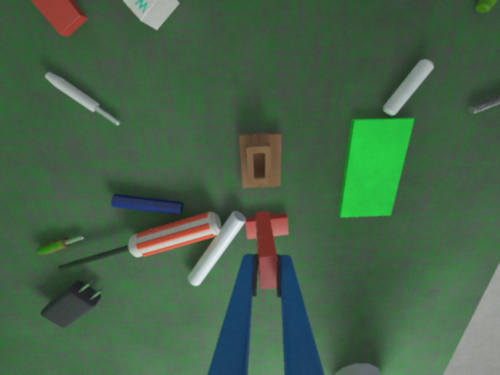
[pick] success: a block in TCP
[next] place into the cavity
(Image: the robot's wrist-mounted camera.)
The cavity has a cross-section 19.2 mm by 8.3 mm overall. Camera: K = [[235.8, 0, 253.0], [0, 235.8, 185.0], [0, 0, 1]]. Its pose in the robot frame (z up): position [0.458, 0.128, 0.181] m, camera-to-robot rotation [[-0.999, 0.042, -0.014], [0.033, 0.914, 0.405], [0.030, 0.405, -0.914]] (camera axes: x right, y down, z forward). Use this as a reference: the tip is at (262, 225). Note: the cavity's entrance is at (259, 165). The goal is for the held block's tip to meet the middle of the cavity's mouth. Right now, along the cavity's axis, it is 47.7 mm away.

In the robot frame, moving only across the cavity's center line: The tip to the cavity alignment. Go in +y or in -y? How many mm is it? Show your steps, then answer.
Move right ≈ 3.0 mm, along [-1.00, -0.10, 0.00]
Move away from the camera ≈ -19.5 mm, along [-0.10, 1.00, 0.00]
y: 3.0 × -0.1 + -19.5 × 1.0 = -19.8 mm
=> 19.8 mm -y
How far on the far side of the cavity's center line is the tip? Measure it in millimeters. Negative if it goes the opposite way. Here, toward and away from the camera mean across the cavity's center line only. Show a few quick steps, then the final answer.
Tip at (262, 225), cavity at (259, 165)
Gap along the axis ≈ 47.7 mm
Pushed straight in, it lands at (258, 190)
Its miss has a component of 24.3 px away from the camera
Scale that way ≈ 1.24 px/mm
Offset = 24.3 / 1.24 = 19.6 mm
=> +19.6
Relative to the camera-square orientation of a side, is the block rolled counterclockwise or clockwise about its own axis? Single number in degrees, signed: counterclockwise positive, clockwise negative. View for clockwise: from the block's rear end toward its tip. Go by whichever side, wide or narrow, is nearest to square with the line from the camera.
-5
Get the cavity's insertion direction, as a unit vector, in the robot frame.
[0.00, 0.00, -1.00]
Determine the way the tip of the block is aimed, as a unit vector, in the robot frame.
[0.00, 0.00, -1.00]
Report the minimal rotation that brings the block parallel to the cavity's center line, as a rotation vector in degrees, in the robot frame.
[0, 0, 0]
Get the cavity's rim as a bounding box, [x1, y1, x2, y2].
[253, 152, 265, 178]
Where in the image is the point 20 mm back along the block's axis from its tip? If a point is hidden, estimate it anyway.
(265, 248)
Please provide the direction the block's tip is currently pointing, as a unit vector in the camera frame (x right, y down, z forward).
[-0.03, -0.40, 0.91]
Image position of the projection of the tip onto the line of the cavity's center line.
(263, 194)
